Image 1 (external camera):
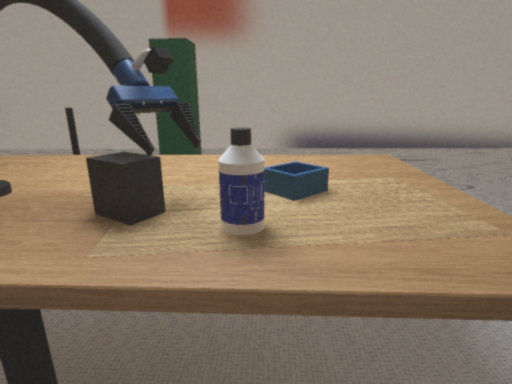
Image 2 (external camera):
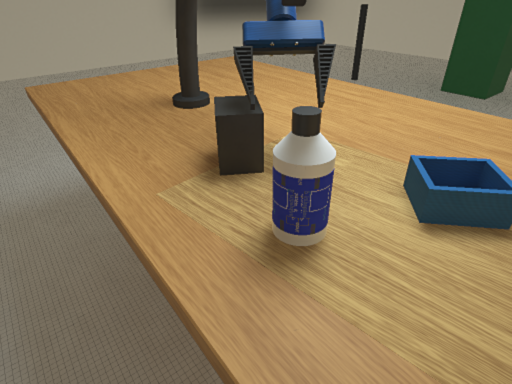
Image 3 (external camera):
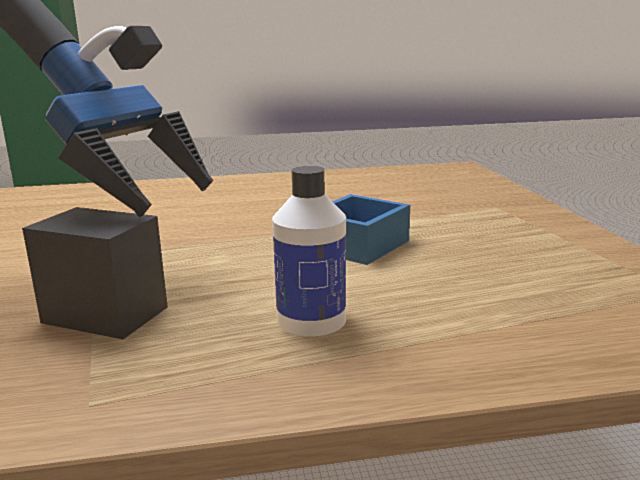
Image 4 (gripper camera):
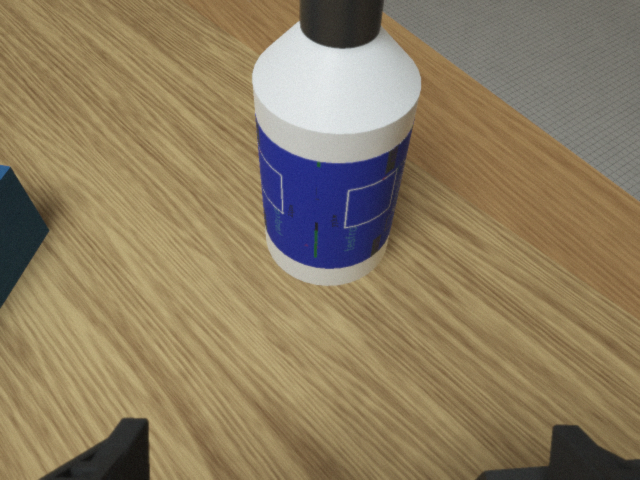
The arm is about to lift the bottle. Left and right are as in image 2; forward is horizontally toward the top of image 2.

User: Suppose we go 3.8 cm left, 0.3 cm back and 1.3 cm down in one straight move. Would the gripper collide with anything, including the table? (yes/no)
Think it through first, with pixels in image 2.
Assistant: Path of the gripper's tip: (287, 106) to (259, 116)
Height above the table: 10.2 cm to 8.9 cm
After 1.0 cm, a finger hits the box at (247, 112).
Answer: yes
